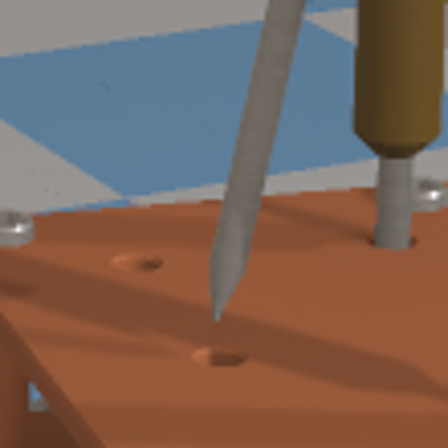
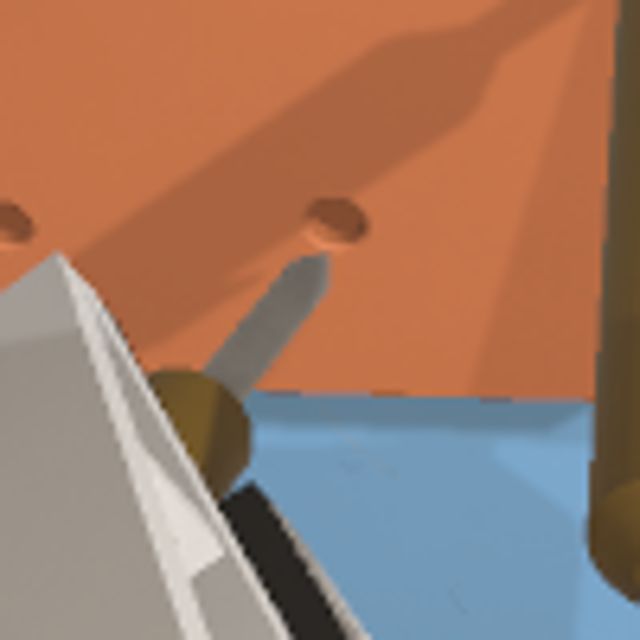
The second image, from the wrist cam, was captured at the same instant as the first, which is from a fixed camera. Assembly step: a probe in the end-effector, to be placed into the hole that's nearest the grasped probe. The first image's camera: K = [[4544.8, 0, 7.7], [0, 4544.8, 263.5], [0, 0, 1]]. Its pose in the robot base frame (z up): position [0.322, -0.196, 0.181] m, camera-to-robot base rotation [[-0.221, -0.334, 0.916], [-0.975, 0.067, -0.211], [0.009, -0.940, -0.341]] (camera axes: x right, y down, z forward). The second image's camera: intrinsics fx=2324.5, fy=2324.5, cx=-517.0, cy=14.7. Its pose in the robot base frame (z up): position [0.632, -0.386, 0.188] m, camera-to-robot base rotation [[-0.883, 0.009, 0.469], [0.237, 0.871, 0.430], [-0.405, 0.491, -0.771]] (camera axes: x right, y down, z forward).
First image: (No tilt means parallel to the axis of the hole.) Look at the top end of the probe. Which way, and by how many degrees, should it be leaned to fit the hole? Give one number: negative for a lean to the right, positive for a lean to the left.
+11°
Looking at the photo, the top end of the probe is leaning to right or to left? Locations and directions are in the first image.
right
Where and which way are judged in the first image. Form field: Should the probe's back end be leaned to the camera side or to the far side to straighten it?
The back end should be leaned 11° to the camera side.
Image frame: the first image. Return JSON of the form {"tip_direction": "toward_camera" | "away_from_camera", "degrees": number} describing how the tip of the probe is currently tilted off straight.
{"tip_direction": "toward_camera", "degrees": 11}
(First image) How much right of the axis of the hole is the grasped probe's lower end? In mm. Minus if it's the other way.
-0.5
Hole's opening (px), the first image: [219, 357]
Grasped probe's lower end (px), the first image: [214, 320]
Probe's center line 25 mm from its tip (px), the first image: [282, 22]
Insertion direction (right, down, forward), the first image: [-0.01, 0.94, 0.34]
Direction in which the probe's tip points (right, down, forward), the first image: [-0.21, 0.96, 0.16]
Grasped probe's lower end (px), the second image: [325, 255]
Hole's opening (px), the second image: [335, 224]
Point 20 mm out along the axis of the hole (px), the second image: [296, 403]
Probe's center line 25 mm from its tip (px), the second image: [210, 401]
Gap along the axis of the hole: 3.1 mm
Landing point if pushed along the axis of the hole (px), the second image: [331, 229]
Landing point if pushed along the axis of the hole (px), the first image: [213, 356]
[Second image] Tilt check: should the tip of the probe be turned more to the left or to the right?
left
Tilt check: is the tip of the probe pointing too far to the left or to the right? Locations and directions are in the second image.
right
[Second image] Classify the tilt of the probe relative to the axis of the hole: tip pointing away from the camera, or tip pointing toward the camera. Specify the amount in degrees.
Away, 12 degrees
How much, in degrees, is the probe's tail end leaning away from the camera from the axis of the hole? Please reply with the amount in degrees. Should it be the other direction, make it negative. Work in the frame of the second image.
-12
